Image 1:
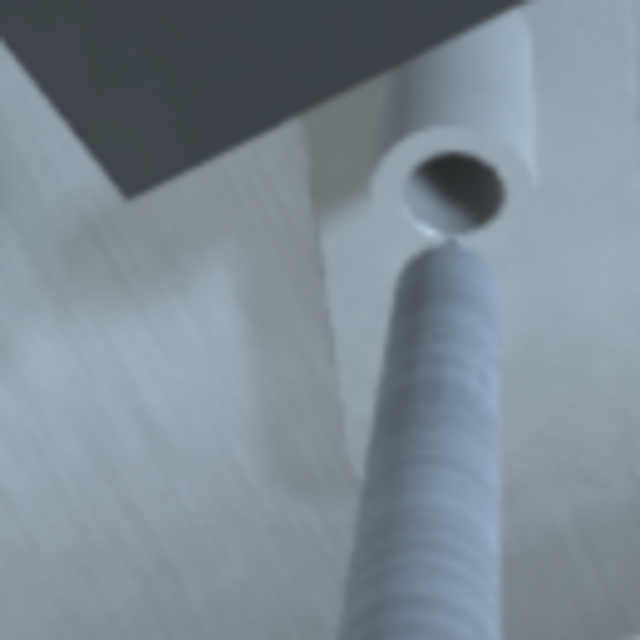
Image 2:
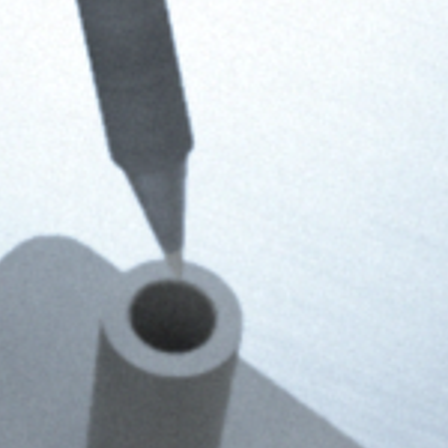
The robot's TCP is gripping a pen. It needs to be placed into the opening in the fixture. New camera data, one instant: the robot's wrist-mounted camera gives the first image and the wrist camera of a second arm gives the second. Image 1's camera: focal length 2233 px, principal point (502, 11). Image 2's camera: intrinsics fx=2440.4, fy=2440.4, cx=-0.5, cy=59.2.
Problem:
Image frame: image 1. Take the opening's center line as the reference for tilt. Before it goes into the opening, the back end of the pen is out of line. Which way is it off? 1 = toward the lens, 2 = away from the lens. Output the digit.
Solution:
1
